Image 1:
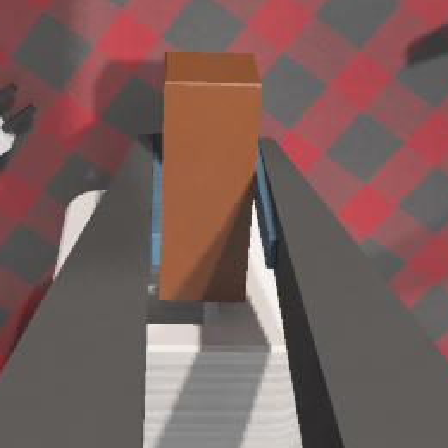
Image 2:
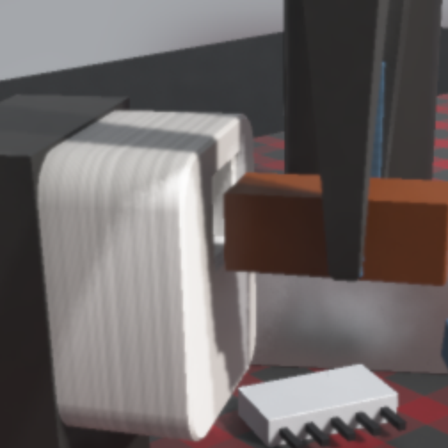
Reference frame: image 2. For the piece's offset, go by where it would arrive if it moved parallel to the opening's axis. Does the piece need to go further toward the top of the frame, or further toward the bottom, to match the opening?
Further toward the top

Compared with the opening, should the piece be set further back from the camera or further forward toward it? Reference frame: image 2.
Further back

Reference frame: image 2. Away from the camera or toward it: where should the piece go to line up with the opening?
Away from it
